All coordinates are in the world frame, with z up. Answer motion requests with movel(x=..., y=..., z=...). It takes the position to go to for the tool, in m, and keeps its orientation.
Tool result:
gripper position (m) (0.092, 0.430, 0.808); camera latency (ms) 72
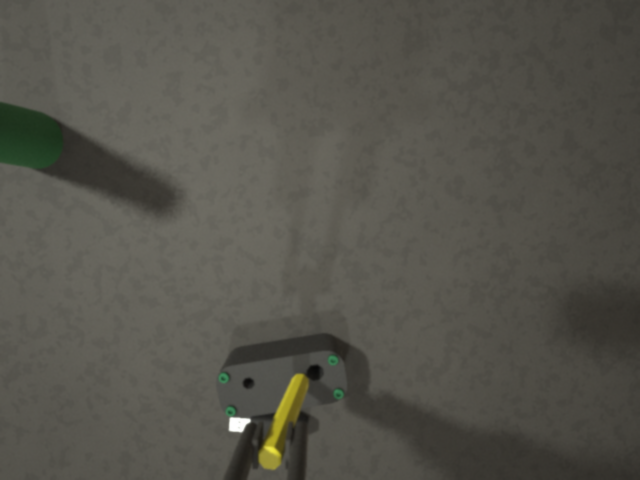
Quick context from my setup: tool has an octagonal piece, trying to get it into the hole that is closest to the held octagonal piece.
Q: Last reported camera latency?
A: 72 ms

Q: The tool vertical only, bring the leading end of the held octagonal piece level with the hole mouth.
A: movel(x=0.092, y=0.430, z=0.804)

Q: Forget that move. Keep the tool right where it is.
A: movel(x=0.092, y=0.430, z=0.808)
